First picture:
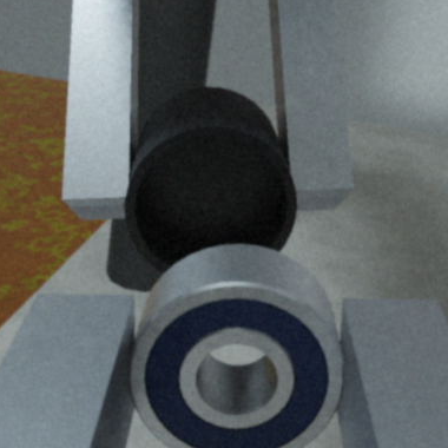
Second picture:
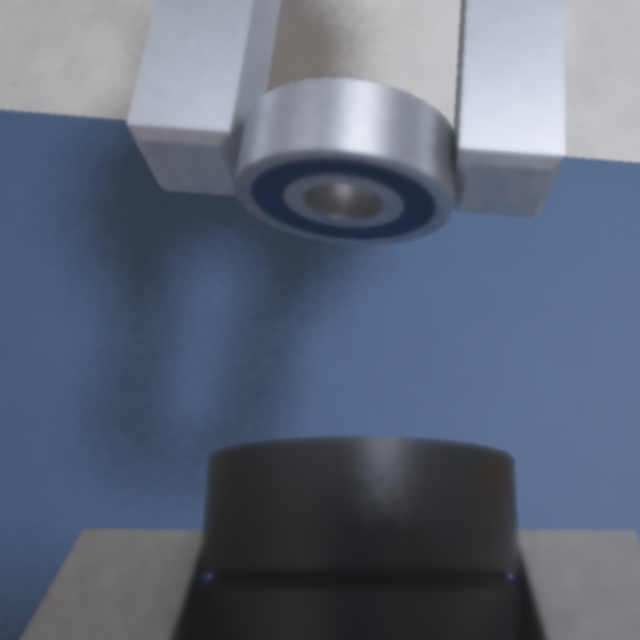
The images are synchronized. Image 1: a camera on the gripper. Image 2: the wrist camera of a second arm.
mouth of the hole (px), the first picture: (212, 208)
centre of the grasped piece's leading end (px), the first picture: (237, 332)
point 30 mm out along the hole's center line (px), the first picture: (219, 328)
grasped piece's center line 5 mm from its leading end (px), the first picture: (237, 361)
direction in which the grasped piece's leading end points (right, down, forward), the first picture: [-0.02, -0.24, 0.97]
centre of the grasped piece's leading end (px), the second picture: (343, 202)
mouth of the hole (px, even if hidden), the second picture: (362, 462)
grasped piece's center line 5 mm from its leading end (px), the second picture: (348, 160)
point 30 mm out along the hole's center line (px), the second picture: (365, 158)
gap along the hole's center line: 26.5 mm
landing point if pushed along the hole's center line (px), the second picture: (337, 467)
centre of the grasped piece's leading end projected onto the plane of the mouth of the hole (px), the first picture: (226, 226)

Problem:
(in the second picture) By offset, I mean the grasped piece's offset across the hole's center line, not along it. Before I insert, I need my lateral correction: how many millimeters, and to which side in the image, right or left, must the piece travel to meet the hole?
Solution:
2.2 mm, right

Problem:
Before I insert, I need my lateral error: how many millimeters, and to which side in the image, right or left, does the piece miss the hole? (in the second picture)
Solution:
2.2 mm, left

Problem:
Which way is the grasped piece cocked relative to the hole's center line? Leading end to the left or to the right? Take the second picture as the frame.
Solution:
left

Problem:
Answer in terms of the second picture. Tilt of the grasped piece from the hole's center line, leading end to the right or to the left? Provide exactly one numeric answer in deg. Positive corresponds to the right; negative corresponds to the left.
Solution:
-5

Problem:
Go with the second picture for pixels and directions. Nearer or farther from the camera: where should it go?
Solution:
nearer

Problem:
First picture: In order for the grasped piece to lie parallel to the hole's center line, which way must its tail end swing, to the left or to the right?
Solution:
right

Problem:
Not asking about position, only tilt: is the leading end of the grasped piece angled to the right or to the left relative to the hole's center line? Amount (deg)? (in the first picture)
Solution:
right, 5 deg
